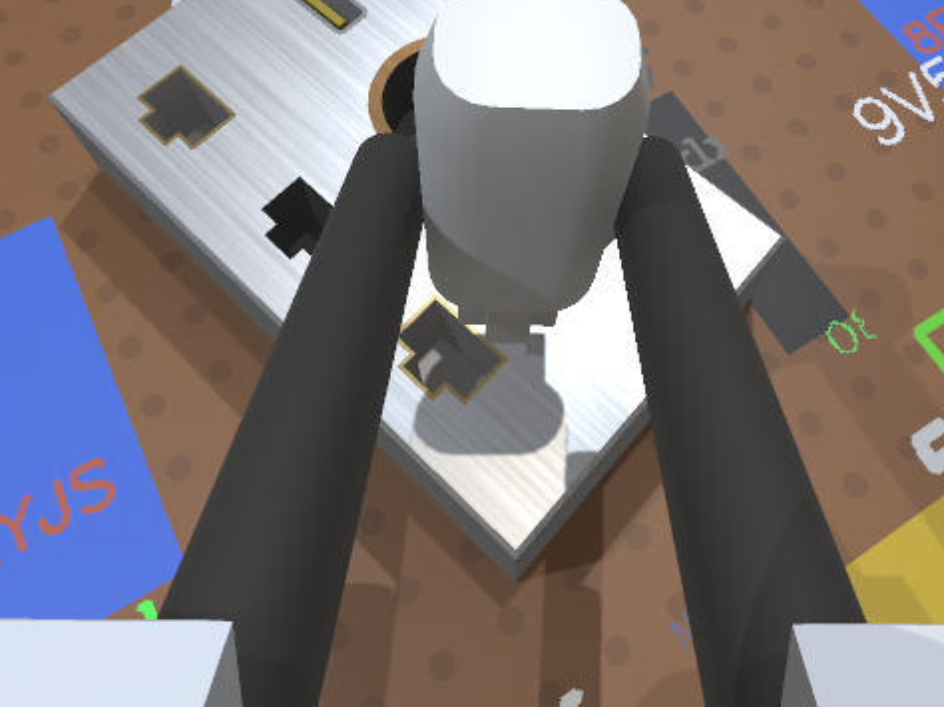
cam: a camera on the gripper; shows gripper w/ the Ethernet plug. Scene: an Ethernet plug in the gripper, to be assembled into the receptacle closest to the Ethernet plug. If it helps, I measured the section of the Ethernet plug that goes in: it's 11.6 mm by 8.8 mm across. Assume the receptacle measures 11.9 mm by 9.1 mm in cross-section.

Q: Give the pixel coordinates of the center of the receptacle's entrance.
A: (449,347)

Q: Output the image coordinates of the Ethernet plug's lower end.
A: (506,299)

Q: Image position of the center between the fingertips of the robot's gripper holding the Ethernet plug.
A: (519,186)

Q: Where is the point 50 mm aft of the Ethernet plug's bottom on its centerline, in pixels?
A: (532,87)

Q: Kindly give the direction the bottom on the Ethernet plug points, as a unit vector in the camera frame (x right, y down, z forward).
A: [-0.06, 0.48, 0.87]

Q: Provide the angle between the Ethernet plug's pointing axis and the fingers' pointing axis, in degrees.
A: 49.4 degrees

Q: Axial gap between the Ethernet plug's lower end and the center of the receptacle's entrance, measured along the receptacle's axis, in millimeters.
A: 8.5 mm

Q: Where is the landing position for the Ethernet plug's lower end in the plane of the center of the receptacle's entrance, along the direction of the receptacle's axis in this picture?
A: (506,323)

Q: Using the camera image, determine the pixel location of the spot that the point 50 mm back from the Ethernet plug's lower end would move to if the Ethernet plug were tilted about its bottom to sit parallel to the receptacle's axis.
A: (507,66)

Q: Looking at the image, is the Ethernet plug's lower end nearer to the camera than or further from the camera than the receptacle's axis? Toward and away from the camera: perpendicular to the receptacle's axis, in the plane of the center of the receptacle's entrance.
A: Further

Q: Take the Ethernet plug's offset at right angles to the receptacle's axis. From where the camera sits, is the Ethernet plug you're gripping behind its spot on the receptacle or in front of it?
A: Behind

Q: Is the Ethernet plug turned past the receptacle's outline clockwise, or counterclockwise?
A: counterclockwise

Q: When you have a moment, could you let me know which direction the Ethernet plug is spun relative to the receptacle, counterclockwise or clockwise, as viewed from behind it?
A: Counterclockwise

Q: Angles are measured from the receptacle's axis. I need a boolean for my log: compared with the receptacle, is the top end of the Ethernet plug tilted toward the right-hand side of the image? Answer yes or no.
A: yes
